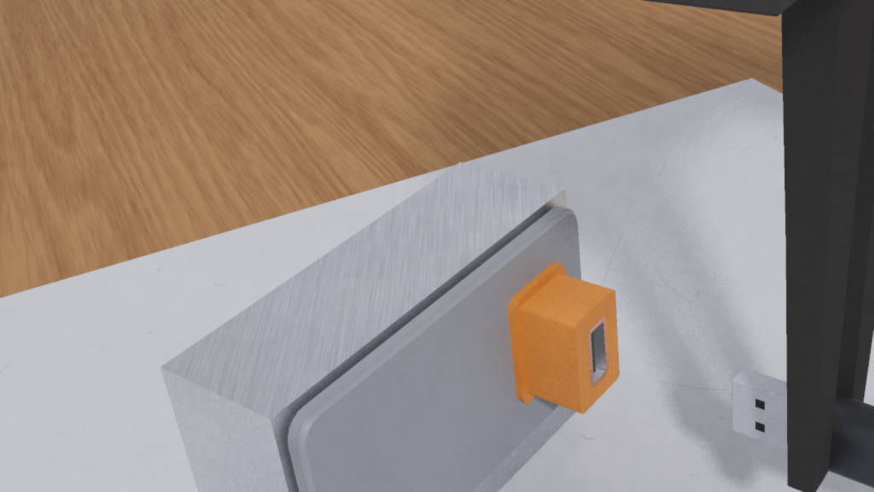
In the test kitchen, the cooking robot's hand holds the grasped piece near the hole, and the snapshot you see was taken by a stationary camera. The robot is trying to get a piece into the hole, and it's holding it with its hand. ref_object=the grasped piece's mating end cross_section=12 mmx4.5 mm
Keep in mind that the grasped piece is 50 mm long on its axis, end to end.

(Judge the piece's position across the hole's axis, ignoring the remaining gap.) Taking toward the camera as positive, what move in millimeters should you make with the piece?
1 mm

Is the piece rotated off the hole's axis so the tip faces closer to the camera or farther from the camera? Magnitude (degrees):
Farther, 2°

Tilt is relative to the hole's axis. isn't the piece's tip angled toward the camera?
no

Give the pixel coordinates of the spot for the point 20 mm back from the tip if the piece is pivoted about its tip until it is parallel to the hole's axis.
(844, 434)

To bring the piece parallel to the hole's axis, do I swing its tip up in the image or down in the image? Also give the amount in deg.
Down, 1°

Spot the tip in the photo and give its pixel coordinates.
(737, 398)

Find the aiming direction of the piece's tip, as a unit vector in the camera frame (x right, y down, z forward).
[-0.75, -0.24, 0.62]

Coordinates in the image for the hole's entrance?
(598, 352)

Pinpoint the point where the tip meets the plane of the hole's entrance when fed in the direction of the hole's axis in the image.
(600, 352)

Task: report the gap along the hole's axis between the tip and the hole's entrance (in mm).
30 mm

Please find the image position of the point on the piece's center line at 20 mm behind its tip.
(842, 435)

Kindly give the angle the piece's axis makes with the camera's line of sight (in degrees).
68°
